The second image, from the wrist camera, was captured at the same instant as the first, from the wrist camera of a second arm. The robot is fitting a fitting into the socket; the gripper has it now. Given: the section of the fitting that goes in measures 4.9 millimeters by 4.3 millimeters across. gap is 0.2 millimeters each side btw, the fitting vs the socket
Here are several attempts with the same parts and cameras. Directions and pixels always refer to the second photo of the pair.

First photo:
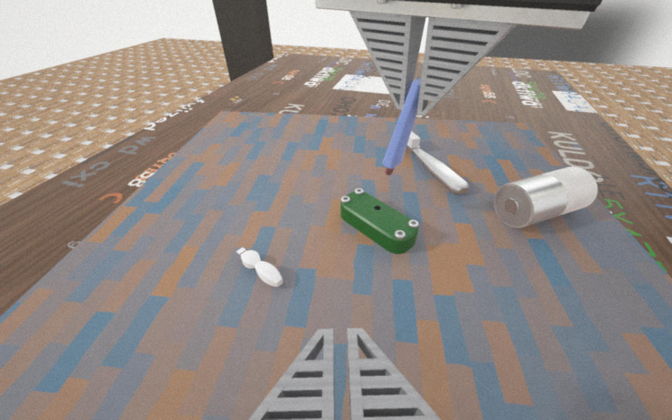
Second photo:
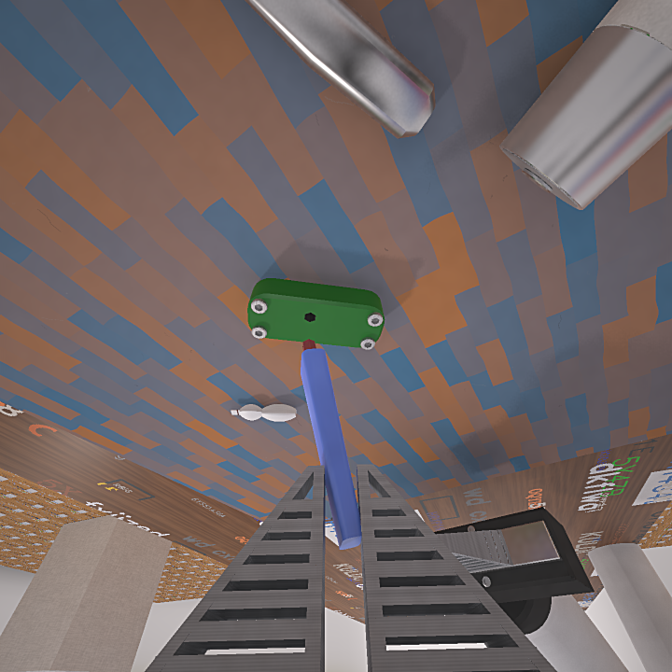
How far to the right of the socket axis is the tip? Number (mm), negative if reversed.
+0.1

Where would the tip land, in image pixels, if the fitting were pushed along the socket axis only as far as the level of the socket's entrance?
(311, 302)

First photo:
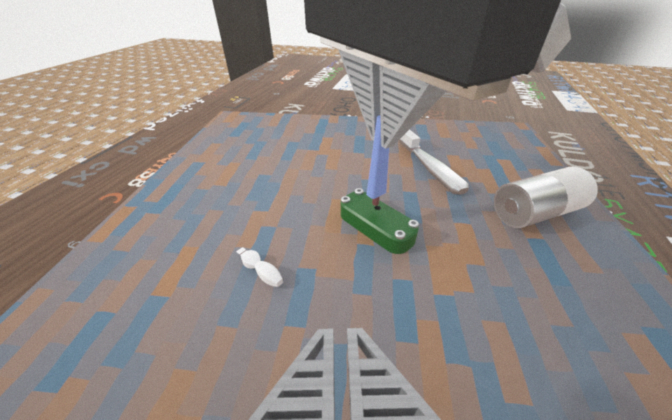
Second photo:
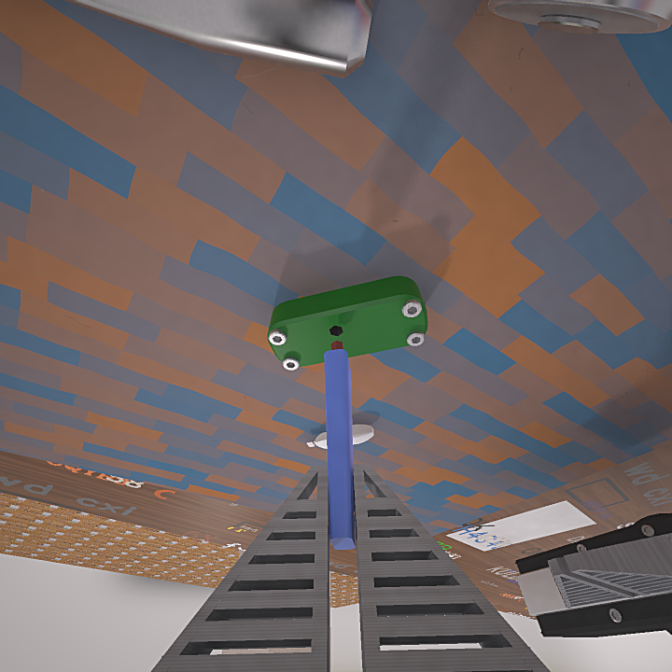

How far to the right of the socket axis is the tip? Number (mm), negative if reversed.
+0.3

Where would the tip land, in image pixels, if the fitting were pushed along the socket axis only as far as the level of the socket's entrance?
(337, 336)

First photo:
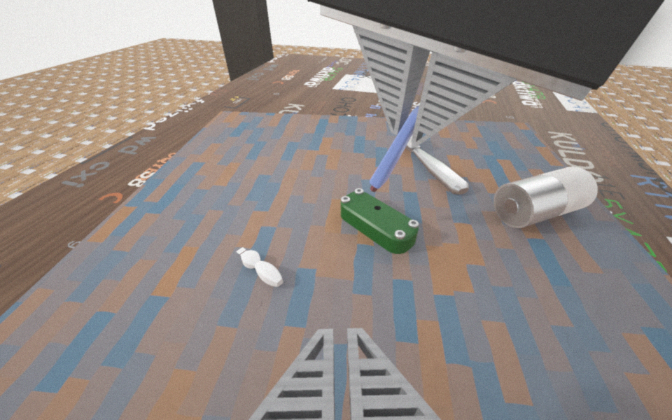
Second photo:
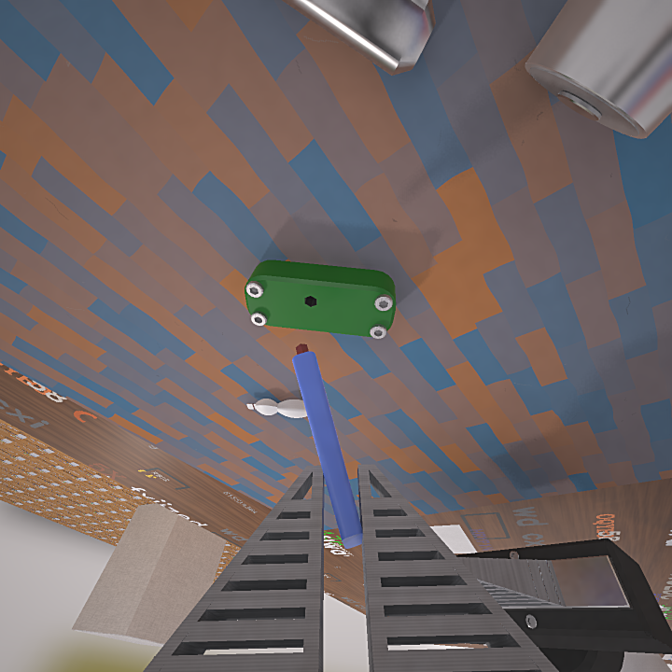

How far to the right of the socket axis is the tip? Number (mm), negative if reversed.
+1.6

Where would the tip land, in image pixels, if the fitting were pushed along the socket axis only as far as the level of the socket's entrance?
(310, 315)

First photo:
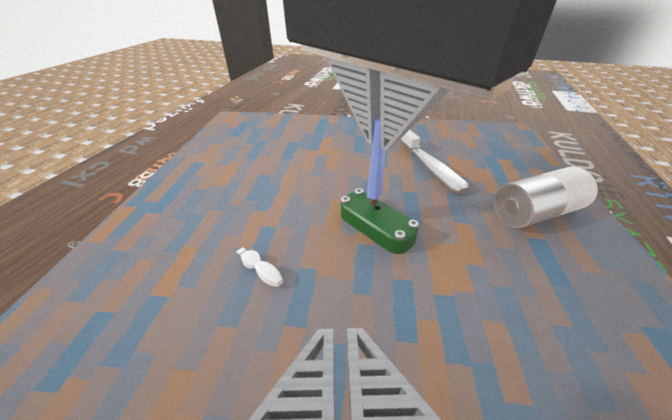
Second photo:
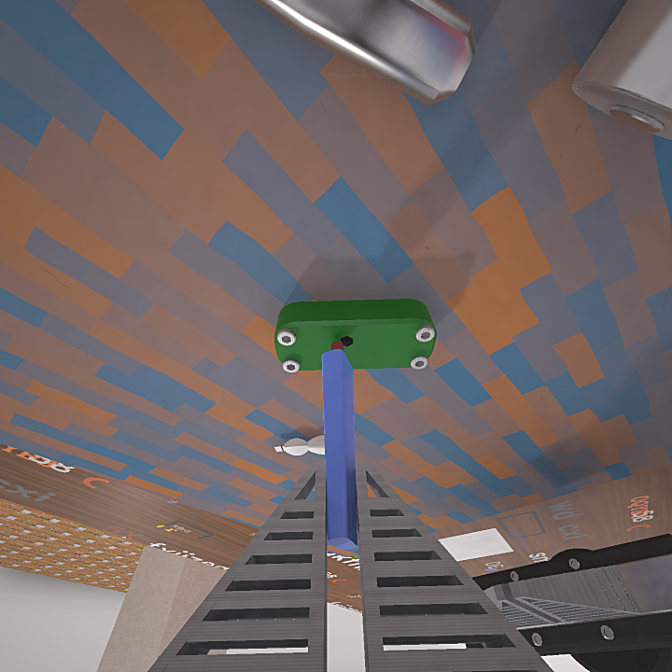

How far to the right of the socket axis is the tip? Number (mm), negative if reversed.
-3.6

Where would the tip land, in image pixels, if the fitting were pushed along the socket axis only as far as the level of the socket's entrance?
(337, 341)
